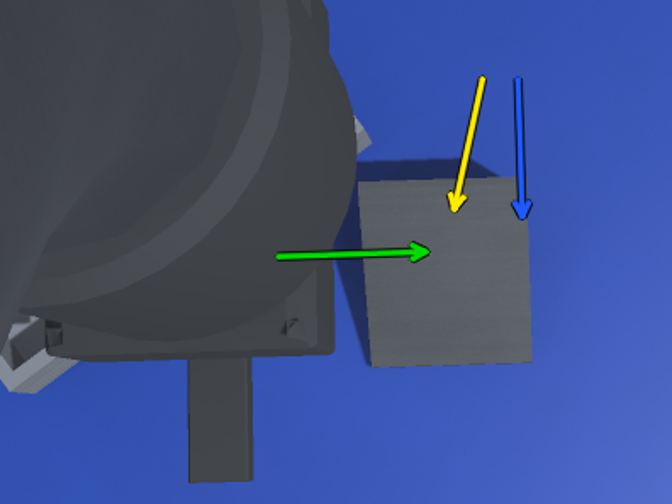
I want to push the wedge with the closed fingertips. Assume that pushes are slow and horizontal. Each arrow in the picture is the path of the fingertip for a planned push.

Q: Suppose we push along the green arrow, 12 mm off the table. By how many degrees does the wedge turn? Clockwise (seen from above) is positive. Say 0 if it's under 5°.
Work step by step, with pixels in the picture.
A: The push goes from (278, 256) to (426, 251).
In the picture, it goes mostly right.
The center of mass is at (447, 253).
The push's line passes through the center of mass.
Pushing right, through the center of mass, slides it with almost no turn.
Answer: 0
